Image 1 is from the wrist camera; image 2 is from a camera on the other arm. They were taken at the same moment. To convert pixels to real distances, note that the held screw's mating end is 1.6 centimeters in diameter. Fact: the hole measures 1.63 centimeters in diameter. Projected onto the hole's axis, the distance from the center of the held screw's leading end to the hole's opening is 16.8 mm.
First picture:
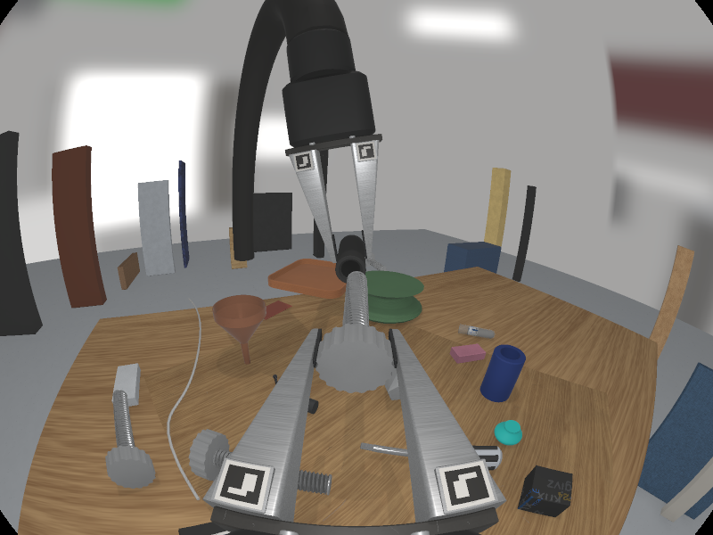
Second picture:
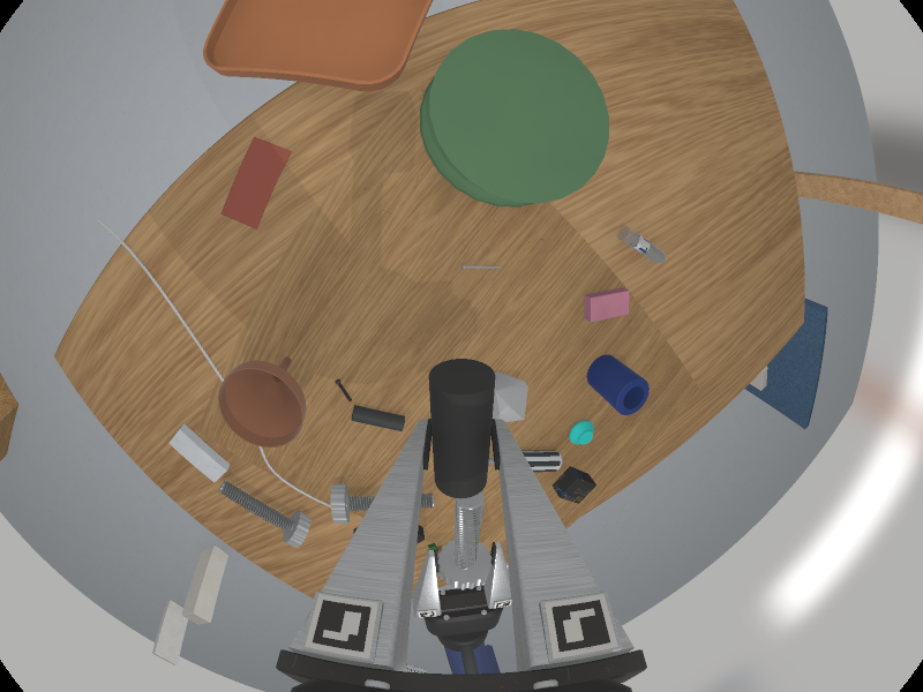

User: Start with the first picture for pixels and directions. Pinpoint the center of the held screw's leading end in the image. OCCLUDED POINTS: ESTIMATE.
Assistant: (356, 279)
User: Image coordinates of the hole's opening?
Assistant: (350, 270)
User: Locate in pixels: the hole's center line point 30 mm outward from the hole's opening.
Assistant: (349, 286)
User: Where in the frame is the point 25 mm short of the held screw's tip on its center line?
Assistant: (356, 296)
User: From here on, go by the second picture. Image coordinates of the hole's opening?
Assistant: (460, 478)
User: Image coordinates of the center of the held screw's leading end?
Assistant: (470, 496)
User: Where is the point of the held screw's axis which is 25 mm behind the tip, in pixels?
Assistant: (468, 520)
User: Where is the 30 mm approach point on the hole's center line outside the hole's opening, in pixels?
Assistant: (460, 512)
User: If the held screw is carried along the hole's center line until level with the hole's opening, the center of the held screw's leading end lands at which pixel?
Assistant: (470, 476)
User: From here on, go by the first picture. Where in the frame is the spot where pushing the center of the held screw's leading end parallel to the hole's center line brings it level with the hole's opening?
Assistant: (356, 271)
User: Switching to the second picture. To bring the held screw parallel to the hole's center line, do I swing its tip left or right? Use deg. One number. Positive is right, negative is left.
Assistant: -1
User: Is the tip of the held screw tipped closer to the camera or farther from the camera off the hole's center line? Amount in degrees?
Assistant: 2° closer
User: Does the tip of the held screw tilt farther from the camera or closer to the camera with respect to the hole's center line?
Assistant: closer
